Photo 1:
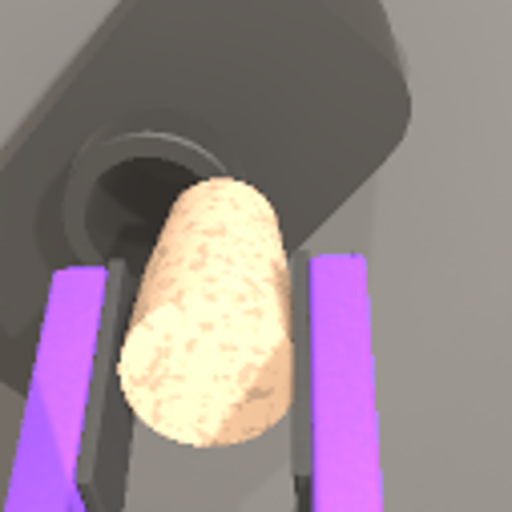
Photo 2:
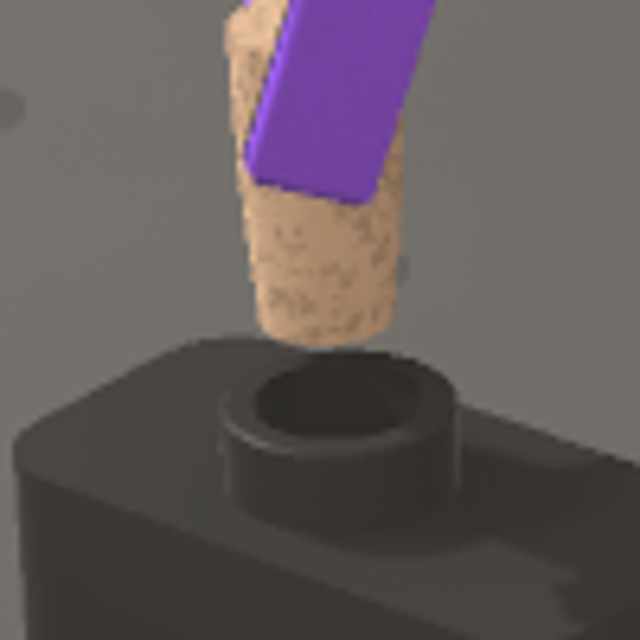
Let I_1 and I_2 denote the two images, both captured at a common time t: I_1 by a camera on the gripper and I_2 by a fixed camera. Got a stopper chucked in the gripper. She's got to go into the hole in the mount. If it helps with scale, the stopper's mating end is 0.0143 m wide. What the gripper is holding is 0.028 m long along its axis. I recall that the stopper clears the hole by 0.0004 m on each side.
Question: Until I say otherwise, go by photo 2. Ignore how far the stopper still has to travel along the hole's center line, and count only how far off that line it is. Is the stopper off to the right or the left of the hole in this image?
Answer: The left
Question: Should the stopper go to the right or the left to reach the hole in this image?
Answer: The right
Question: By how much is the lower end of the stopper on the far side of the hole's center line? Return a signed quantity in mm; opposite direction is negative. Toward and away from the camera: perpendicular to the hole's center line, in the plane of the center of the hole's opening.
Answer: 8.2
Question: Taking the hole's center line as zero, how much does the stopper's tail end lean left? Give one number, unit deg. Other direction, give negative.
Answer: 0
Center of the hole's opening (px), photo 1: (151, 220)
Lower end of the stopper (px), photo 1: (222, 229)
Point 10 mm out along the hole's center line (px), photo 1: (140, 262)
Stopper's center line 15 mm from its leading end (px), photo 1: (216, 299)
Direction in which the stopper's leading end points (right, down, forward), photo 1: [0.00, -0.46, 0.89]
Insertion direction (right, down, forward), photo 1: [0.02, -0.46, 0.89]
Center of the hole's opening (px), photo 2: (339, 400)
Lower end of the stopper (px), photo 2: (327, 317)
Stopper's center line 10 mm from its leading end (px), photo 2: (322, 212)
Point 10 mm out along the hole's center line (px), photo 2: (335, 296)
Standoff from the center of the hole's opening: 4.1 mm
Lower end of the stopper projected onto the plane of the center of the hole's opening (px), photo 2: (328, 359)
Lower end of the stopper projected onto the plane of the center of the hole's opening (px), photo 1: (224, 213)
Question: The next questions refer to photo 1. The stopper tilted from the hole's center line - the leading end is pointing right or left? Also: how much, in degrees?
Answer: 1° left
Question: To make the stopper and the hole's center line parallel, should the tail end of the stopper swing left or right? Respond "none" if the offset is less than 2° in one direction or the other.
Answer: none
